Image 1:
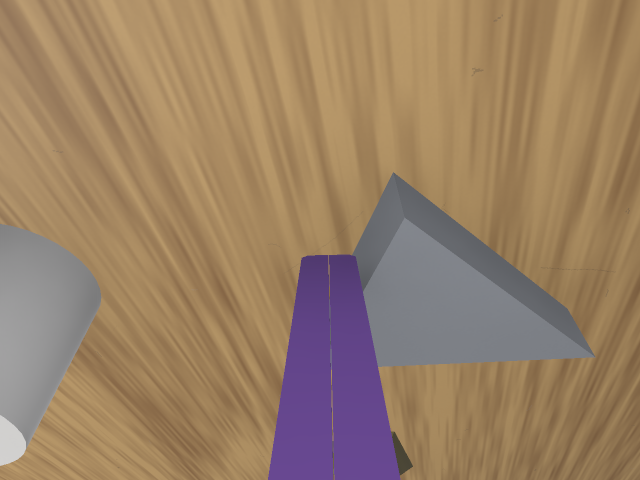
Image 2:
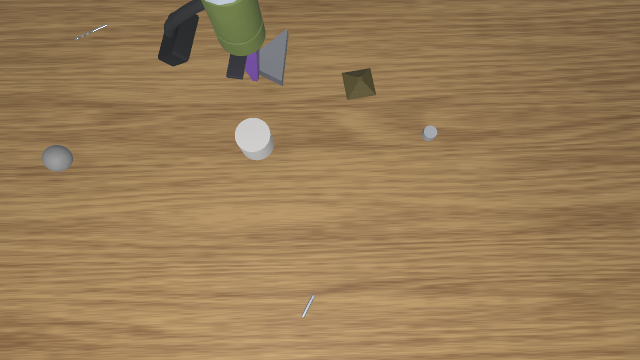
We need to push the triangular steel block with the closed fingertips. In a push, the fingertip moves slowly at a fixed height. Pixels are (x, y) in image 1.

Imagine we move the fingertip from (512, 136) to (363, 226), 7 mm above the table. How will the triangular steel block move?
It slides, and turns counterclockwise by about 25° (seen from above).
